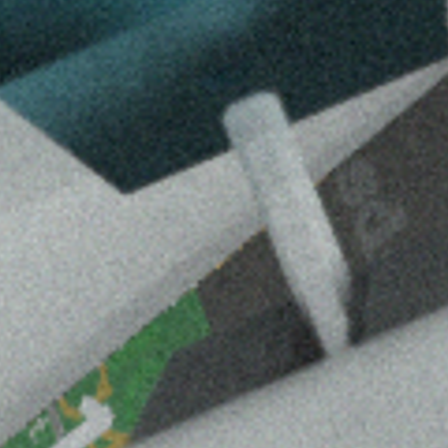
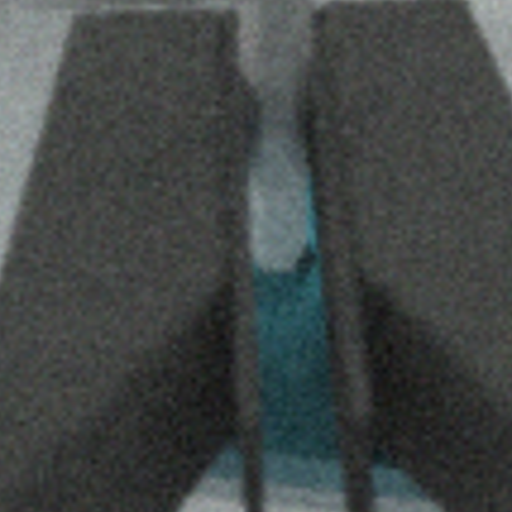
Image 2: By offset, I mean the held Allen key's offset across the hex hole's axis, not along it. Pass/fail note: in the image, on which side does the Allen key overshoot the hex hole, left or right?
Left

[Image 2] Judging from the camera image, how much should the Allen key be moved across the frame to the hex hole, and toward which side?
1 mm toward the right

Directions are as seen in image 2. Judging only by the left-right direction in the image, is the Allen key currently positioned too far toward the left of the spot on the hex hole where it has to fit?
Yes

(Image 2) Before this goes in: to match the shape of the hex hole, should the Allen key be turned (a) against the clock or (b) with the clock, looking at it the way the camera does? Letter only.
b
